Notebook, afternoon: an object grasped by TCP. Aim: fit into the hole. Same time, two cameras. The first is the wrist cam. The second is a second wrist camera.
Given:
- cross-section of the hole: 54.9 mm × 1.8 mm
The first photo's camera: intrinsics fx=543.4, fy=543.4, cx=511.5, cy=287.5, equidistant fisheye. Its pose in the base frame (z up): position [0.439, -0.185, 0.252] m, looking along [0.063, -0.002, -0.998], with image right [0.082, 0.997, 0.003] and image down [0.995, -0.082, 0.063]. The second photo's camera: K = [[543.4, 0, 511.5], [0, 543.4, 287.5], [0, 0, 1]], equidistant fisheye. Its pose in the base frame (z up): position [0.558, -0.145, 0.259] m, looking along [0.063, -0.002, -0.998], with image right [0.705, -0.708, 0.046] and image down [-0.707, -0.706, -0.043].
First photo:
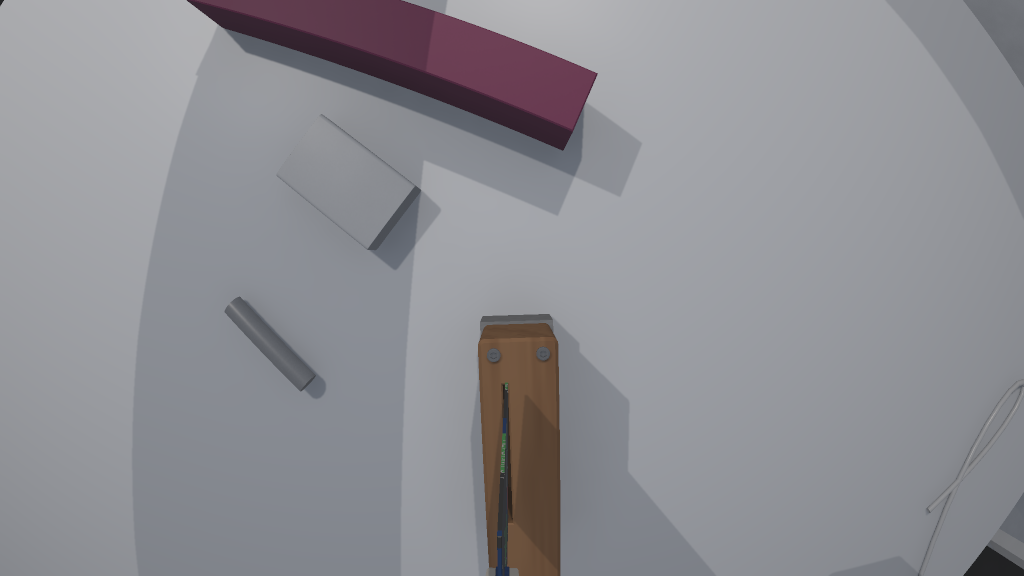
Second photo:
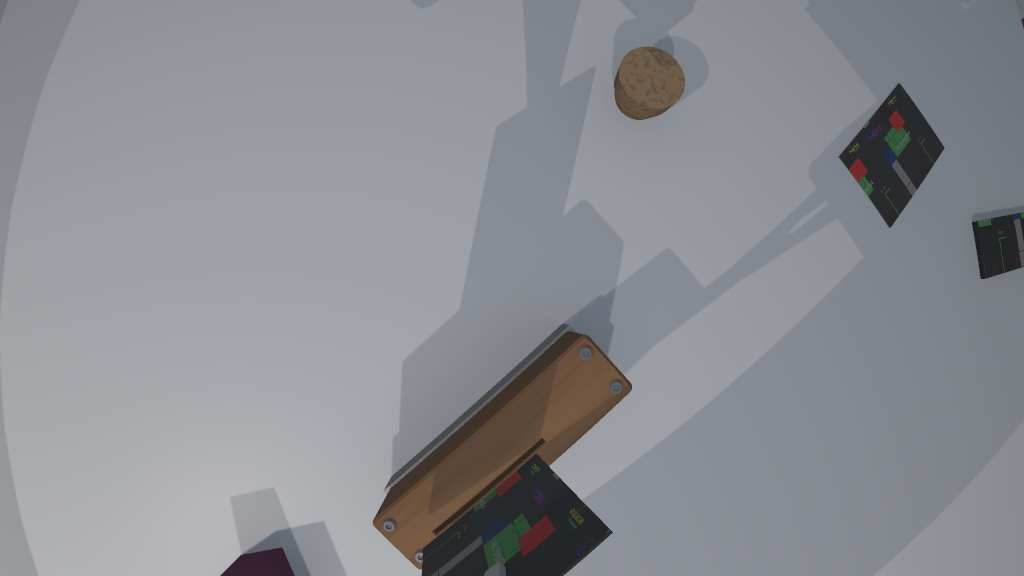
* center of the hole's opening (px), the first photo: (507, 457)
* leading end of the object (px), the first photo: (506, 454)
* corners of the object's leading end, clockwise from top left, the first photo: (505, 386), (507, 386), (508, 514), (505, 514)
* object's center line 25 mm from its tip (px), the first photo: (505, 491)
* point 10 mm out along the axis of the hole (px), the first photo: (507, 468)
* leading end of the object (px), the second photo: (480, 502)
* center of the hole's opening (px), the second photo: (488, 488)
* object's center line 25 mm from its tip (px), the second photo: (486, 524)
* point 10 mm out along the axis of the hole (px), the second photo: (488, 497)
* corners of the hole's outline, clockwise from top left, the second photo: (434, 530), (541, 439), (544, 442), (437, 533)
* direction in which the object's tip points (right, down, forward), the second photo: [-0.14, 0.11, 0.99]
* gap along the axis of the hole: 7.4 mm
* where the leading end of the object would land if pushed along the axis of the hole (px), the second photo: (480, 496)
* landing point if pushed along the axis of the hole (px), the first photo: (506, 447)
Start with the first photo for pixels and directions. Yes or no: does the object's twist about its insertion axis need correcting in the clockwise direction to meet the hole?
No
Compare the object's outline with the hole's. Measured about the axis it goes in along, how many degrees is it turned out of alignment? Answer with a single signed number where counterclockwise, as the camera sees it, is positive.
-1.9 degrees
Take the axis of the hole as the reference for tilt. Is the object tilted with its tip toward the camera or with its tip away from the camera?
It's tilted 6.3° with its tip toward the camera.
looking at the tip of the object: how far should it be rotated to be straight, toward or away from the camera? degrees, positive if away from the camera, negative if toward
+6.3°
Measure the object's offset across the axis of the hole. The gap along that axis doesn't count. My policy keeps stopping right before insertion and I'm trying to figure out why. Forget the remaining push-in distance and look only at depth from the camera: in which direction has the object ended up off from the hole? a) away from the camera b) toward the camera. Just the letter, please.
b
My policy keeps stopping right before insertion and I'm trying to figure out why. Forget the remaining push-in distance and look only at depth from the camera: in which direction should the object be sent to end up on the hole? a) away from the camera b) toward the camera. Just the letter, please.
a
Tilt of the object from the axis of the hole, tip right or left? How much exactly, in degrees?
0.4 degrees right
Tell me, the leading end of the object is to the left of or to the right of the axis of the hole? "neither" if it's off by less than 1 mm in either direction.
neither
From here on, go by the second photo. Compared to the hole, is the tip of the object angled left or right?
Left.
